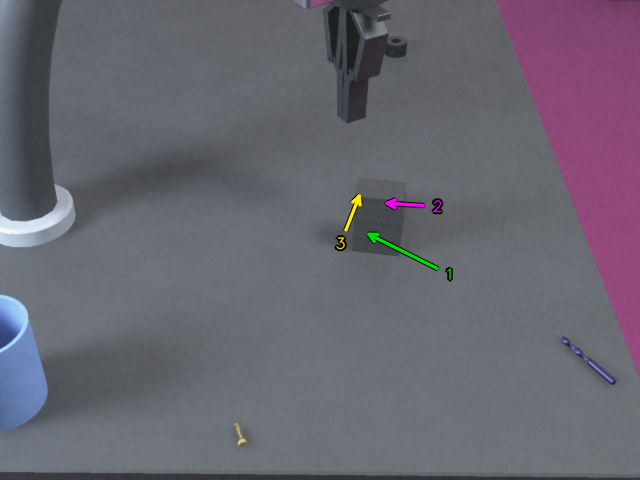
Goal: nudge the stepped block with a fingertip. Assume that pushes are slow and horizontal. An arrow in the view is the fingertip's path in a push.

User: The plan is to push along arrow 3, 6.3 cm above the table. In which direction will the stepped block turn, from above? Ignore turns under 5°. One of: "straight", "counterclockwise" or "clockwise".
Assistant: clockwise
